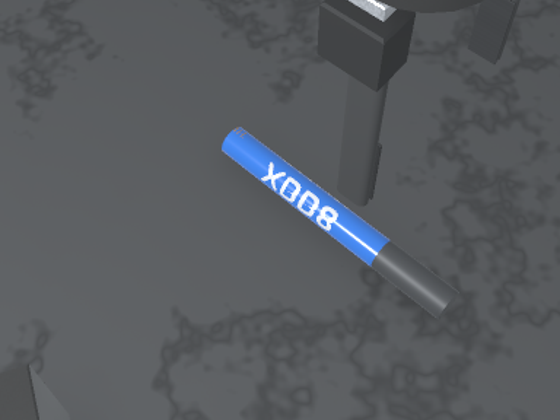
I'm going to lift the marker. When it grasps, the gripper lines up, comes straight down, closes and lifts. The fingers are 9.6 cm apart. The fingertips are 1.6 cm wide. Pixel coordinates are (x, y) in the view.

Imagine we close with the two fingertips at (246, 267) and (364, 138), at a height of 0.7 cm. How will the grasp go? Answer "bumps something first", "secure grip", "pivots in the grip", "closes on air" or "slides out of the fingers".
secure grip
